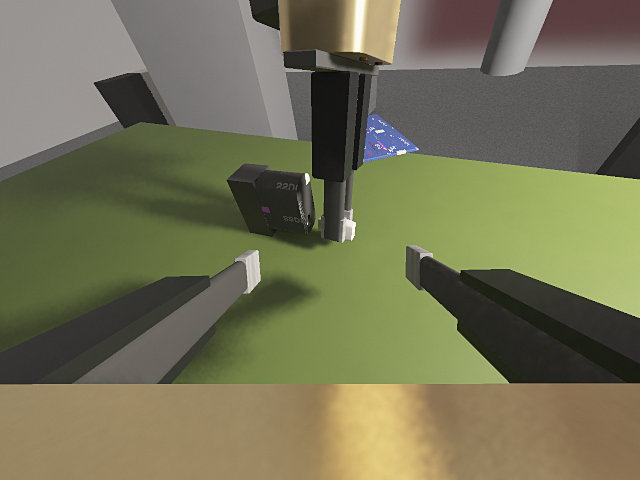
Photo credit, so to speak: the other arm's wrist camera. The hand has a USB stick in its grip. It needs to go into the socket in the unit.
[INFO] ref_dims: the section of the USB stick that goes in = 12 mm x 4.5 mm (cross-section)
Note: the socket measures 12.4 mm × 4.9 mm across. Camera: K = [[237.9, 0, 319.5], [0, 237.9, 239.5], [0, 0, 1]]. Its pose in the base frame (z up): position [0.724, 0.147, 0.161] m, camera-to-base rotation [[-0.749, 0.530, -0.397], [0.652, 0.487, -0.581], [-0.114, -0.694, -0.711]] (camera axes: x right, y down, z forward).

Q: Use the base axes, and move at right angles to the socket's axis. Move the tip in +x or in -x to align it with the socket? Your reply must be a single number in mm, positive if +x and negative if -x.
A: -3

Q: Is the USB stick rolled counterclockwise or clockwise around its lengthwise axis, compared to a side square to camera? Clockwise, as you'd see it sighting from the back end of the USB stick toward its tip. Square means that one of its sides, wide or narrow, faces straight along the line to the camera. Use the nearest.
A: Counterclockwise

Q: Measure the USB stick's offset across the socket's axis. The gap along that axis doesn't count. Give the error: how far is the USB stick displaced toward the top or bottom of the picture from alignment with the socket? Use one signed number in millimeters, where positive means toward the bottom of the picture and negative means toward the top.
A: +2 mm

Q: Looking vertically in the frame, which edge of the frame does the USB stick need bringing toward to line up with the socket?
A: The top edge

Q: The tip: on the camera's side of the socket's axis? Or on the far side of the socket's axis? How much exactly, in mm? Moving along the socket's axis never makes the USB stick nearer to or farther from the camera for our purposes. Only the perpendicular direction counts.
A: Can't tell exactly from this view: somewhere between 6 mm to the camera's side and 5 mm to the far side. A closer look or another angle would help.

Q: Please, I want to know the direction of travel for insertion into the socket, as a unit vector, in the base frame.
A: [0.48, -0.88, 0.00]

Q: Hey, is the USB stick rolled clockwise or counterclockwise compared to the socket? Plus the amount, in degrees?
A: Can't tell exactly from this view: probably between 32° clockwise and 4° counterclockwise. I'd look again from closer, or from another side.

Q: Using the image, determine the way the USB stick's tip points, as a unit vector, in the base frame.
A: [0.42, -0.91, 0.02]

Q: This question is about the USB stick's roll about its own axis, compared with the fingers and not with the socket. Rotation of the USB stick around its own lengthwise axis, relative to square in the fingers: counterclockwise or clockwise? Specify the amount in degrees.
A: Unclear from this view: somewhere between 11° clockwise and 24° counterclockwise. A closer look or another angle would help.

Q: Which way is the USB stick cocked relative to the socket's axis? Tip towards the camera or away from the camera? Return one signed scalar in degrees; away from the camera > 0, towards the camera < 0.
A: 2

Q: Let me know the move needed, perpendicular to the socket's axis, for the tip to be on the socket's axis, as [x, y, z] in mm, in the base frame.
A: [-3.5, -1.9, -1.0]

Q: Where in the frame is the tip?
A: (318, 223)

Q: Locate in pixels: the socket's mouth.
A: (309, 219)

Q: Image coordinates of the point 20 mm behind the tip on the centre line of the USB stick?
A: (339, 228)

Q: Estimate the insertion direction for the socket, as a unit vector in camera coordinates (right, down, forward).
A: [-0.93, -0.17, 0.32]

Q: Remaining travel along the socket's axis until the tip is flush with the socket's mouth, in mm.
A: 11 mm

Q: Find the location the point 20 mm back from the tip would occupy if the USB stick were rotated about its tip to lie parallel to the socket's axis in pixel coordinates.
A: (340, 227)

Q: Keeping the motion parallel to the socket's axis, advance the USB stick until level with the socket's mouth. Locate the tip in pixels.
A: (307, 221)
